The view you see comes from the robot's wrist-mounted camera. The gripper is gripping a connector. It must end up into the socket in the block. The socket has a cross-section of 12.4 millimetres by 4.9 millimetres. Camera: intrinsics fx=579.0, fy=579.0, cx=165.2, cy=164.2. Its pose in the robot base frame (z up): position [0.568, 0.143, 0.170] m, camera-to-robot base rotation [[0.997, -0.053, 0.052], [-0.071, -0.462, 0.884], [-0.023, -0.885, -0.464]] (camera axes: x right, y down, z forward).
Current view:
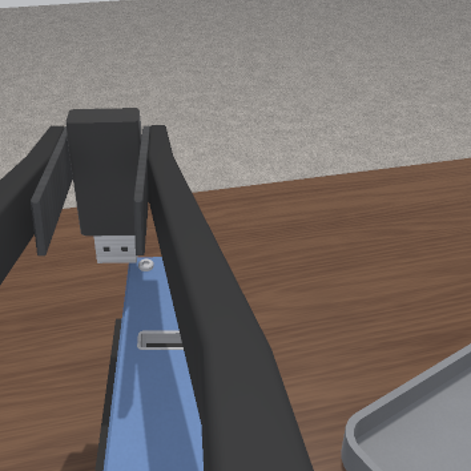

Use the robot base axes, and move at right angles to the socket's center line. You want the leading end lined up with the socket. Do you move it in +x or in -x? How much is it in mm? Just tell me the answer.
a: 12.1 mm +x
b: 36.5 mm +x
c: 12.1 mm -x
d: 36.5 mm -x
a

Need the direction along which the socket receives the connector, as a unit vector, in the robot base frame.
[0.00, 0.00, -1.00]

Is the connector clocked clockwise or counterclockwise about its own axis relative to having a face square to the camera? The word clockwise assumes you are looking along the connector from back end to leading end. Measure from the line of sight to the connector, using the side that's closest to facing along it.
Clockwise

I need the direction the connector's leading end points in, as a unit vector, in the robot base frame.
[0.01, 0.10, -1.00]

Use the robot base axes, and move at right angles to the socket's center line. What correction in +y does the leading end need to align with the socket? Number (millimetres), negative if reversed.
-33.3

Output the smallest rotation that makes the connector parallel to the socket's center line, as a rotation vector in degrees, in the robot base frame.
[-6, 1, 0]

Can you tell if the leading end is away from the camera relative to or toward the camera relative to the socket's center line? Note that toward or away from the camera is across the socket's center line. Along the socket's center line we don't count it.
Away

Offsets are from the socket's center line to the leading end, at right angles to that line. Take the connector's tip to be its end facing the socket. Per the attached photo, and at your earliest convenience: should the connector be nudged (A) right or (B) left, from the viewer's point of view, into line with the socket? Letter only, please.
A

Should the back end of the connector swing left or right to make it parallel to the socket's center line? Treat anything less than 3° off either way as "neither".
neither

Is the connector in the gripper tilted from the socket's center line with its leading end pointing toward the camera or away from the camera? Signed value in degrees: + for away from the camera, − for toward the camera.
5.5

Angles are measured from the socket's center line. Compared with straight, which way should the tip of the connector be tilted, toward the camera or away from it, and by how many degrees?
Toward the camera, 5.5°

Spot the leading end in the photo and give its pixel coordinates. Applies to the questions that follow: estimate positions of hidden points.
(117, 258)

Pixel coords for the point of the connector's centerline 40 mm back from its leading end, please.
(106, 145)

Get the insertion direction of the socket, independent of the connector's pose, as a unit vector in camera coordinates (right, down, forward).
[0.02, 0.89, 0.46]

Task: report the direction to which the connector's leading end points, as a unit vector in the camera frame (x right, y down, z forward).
[0.03, 0.84, 0.55]

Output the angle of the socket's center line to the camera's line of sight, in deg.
45.5°

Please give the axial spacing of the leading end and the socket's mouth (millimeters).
1.8 mm
